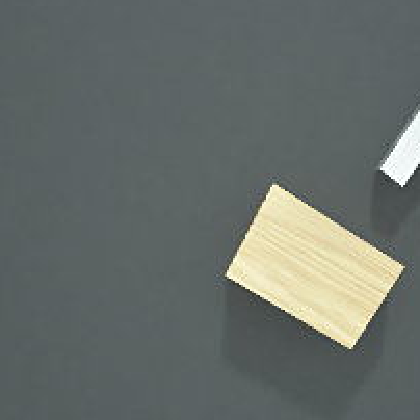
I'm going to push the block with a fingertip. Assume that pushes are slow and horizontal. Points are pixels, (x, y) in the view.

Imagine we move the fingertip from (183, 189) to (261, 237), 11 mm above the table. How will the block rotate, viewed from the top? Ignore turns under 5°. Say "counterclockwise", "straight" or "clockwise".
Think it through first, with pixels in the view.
In the view, it goes mostly right.
The center of mass is at (311, 269).
The push's line passes through the center of mass.
Pushing right, through the center of mass, slides it with almost no turn.
Answer: straight
